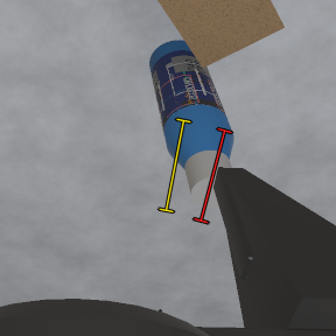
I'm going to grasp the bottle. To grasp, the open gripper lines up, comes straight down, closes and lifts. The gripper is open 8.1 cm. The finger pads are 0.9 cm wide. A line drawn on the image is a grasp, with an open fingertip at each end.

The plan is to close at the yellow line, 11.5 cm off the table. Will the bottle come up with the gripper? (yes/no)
no
